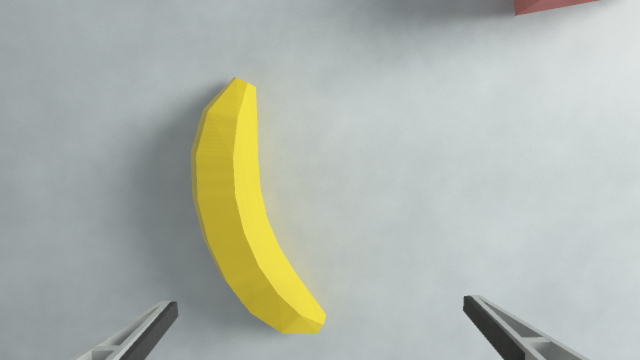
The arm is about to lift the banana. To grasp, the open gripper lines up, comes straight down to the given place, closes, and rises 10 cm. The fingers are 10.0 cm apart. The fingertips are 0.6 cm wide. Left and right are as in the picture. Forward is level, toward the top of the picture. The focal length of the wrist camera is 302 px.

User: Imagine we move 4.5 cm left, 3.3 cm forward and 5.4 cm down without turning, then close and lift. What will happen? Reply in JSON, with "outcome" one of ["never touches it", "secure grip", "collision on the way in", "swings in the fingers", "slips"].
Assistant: {"outcome": "secure grip"}
